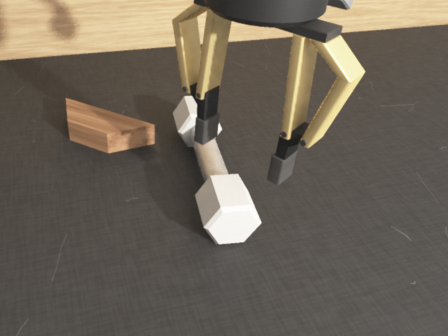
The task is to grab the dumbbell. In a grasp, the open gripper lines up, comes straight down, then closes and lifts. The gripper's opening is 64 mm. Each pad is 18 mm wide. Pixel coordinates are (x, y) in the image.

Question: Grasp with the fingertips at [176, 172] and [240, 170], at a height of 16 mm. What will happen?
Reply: It's held firmly, and lifts cleanly.
